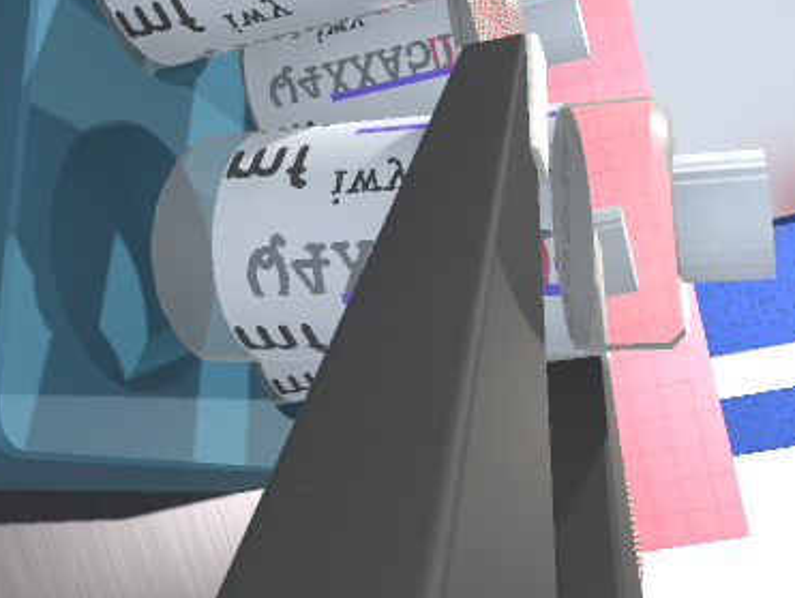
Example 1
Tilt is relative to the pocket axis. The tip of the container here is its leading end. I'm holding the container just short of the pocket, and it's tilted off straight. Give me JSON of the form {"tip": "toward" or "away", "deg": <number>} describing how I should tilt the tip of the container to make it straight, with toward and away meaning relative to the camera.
{"tip": "toward", "deg": 5}
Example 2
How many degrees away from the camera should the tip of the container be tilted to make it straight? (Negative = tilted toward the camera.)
-5°
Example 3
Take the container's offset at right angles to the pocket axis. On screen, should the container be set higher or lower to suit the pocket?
higher
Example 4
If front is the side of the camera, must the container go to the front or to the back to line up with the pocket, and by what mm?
To the front, 1.5 mm.
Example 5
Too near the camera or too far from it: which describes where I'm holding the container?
Too far from it.
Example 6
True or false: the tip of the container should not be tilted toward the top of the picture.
True
